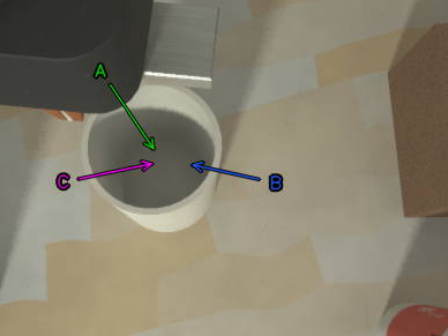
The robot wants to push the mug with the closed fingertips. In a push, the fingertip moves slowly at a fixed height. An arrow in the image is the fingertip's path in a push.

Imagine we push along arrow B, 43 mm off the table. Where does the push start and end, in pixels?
From [259, 179] to [193, 164]

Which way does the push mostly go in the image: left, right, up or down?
left

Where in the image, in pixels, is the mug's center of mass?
[163, 162]

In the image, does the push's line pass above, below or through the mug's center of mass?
Through it

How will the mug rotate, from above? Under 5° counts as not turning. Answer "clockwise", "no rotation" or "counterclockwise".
no rotation
